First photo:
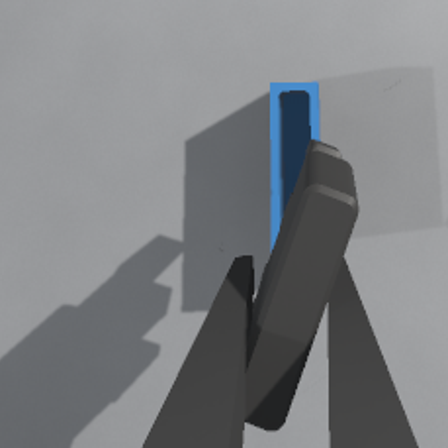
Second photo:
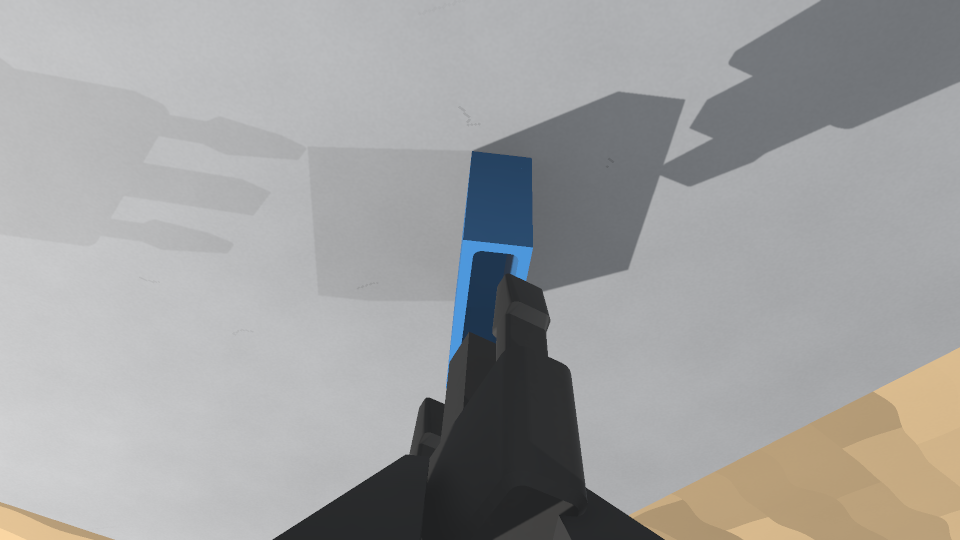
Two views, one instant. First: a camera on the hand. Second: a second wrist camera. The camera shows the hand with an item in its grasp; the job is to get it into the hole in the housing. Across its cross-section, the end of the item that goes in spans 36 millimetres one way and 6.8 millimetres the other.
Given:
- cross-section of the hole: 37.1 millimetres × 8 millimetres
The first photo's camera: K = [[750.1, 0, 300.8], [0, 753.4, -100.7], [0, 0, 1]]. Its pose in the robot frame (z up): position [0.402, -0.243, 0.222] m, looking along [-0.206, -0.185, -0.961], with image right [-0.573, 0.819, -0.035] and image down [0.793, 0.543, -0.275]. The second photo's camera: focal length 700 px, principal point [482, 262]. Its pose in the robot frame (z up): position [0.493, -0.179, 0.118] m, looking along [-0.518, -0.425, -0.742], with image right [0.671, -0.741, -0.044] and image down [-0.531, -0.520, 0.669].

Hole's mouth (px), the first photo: [295, 169]
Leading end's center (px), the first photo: [300, 212]
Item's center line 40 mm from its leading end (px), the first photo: [294, 295]
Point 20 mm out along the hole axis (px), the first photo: [291, 175]
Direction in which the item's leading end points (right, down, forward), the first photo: [0.02, 0.06, 1.00]
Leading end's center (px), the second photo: [477, 353]
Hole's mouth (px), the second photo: [484, 325]
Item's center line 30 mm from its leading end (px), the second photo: [469, 493]
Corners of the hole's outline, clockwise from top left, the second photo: [473, 250], [519, 255], [494, 387], [456, 383]
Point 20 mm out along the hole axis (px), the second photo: [480, 412]
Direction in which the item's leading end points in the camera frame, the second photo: [0.03, -0.50, 0.87]
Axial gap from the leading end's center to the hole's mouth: 14.2 mm
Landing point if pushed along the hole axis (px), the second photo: [481, 293]
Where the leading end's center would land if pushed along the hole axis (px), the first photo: [302, 205]
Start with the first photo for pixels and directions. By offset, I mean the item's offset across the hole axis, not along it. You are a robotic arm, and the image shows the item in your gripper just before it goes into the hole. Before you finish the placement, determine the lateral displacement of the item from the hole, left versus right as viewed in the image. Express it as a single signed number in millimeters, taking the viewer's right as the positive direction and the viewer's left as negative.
+1.7 mm
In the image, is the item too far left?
No
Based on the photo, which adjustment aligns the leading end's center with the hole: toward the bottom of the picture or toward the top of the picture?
Up
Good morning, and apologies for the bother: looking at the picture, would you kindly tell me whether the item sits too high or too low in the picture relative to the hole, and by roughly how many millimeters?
Too low, by 8.2 mm
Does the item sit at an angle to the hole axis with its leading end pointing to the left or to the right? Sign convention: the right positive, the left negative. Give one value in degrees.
-1
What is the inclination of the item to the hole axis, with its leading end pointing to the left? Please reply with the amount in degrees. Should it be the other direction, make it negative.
+1
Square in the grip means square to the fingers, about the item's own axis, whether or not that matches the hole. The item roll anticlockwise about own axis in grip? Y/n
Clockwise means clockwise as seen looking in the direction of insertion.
No
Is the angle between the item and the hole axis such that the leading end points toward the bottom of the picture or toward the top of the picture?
Up
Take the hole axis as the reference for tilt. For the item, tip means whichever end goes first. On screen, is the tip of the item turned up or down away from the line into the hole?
up
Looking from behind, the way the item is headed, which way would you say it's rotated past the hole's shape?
Clockwise.
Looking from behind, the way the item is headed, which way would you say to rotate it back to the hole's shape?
Counterclockwise.
